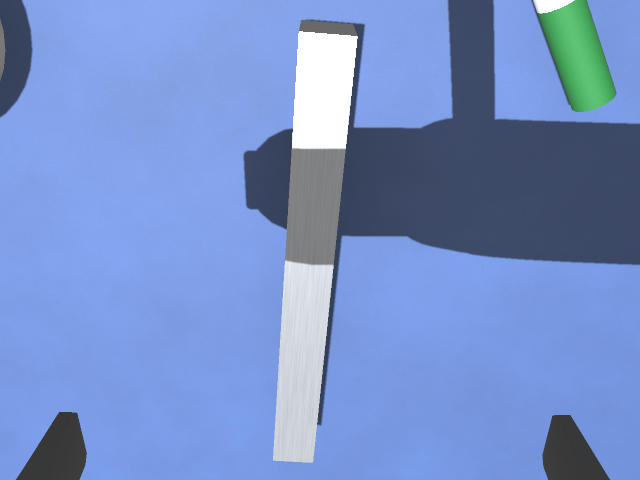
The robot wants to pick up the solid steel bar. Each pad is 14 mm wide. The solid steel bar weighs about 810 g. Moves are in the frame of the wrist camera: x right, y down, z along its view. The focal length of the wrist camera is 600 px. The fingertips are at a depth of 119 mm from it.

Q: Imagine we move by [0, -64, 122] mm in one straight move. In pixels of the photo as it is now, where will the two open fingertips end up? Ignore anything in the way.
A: [202, 174] and [431, 176]

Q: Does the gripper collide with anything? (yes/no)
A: no

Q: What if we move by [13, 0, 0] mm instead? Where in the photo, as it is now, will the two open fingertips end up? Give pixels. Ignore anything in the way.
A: [149, 432] and [614, 434]

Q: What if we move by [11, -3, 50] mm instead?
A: [190, 367] and [518, 369]

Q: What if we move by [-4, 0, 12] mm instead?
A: [85, 416] and [509, 418]
